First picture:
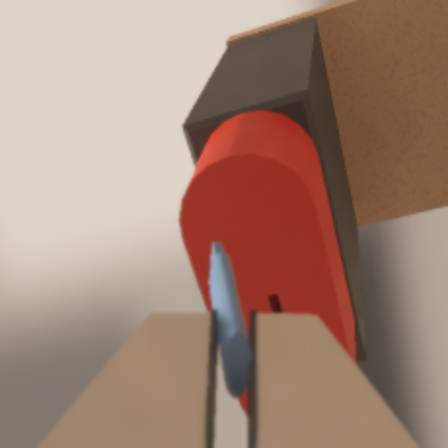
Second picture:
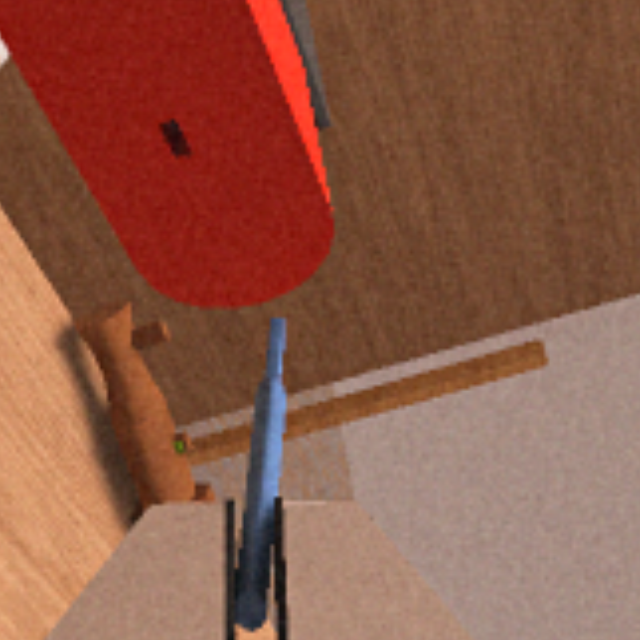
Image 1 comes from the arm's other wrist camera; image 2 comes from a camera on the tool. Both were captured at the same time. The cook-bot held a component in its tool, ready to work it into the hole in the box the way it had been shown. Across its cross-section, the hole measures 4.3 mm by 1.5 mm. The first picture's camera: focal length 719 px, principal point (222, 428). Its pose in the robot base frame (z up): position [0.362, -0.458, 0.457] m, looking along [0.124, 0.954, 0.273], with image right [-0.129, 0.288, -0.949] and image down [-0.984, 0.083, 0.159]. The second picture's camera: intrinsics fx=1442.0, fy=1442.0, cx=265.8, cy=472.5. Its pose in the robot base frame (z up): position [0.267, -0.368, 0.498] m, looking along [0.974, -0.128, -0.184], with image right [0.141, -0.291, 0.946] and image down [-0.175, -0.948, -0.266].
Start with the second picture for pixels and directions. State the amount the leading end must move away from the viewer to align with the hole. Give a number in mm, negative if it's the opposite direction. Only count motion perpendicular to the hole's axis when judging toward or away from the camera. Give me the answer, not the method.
-13.4
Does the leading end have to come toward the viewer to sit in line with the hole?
yes
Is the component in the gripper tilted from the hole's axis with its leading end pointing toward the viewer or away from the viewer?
toward
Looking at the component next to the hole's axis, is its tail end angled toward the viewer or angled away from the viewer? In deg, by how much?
3° away
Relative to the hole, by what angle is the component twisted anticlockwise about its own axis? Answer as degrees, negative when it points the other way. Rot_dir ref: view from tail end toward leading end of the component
-18
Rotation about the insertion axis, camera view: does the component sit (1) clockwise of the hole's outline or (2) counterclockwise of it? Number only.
1
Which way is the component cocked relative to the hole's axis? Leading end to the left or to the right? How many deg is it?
12° right
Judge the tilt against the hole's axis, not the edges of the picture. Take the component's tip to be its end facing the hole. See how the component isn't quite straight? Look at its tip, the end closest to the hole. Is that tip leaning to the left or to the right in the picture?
Right
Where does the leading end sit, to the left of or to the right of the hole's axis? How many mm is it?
6.5 mm right
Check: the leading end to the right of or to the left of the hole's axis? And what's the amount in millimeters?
6.5 mm right
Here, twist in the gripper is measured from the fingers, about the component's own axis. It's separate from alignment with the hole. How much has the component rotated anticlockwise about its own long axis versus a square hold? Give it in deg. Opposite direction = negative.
-1
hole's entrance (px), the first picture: (276, 307)
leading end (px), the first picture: (216, 257)
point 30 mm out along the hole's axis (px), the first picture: (259, 432)
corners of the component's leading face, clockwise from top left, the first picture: (211, 241), (222, 241), (221, 272), (211, 272)
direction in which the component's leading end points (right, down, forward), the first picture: [-0.08, -0.57, 0.82]
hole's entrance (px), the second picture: (175, 140)
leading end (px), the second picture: (277, 331)
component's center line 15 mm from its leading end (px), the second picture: (263, 474)
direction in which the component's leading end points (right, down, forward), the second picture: [0.08, -0.85, 0.52]
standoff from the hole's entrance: 11.5 mm
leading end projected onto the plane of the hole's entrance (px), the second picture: (262, 239)
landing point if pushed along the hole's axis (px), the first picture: (227, 221)
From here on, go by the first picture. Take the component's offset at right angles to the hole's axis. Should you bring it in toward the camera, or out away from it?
Out away from it
